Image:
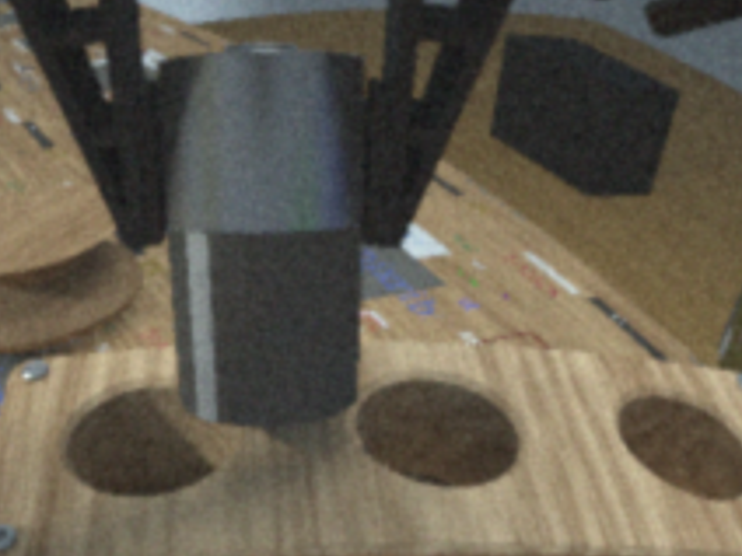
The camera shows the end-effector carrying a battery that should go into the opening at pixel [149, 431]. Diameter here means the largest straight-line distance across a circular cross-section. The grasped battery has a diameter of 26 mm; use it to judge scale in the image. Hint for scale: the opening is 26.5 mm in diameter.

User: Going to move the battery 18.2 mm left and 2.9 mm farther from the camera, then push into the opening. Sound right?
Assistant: No. Swing the battery's top 17.9 degrees closer to the camera, pivoting on its bottom. Then make that move, and guide it straight in.
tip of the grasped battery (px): (268,395)
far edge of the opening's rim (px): (149,380)
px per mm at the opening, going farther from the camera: 4.1
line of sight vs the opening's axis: 49.3 degrees
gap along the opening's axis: 7.6 mm
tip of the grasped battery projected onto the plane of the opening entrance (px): (269,433)
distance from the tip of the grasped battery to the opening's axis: 18.4 mm
